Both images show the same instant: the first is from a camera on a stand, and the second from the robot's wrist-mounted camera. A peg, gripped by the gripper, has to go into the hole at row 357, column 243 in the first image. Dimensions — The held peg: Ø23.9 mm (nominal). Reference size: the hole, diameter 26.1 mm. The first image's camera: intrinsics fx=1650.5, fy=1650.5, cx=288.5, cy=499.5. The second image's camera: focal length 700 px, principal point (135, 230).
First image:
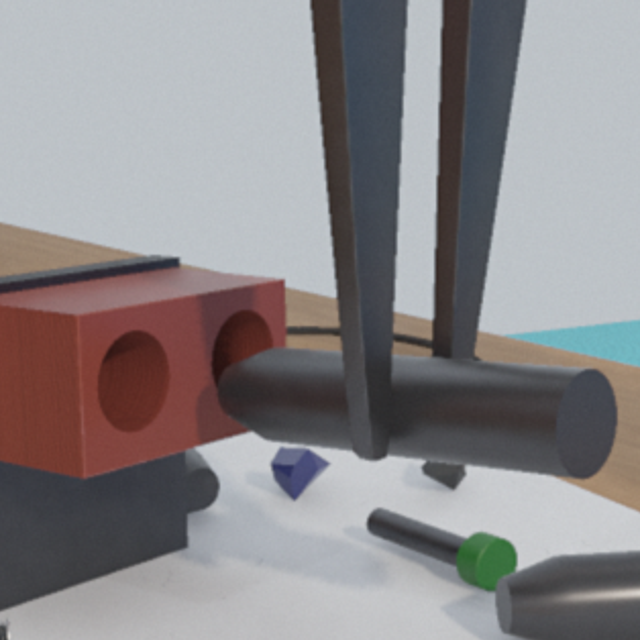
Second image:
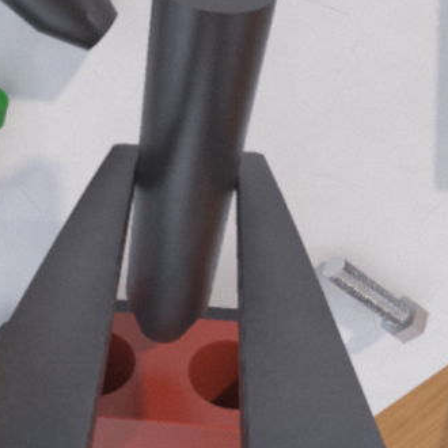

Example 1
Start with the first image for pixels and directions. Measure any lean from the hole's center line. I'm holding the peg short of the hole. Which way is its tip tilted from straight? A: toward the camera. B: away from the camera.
B
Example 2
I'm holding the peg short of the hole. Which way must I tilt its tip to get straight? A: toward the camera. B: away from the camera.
A
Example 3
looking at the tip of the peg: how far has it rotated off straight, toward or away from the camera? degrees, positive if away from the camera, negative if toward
+4°
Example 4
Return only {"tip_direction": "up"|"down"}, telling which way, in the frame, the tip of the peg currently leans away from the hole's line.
{"tip_direction": "down"}
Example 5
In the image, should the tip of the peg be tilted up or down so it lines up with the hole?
up
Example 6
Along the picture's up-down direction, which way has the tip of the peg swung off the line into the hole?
Downward
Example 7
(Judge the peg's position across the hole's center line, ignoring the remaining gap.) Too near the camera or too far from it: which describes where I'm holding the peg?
Too near the camera.
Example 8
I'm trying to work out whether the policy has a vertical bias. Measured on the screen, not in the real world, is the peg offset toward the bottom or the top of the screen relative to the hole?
Bottom
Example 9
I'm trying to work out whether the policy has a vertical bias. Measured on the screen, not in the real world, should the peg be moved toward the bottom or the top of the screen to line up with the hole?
Top
